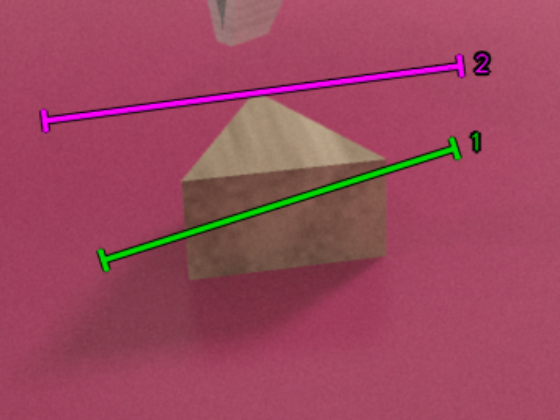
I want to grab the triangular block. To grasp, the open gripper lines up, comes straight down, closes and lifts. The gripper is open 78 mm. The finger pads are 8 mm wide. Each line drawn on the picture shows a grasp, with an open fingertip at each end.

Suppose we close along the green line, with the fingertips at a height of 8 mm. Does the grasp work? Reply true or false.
true
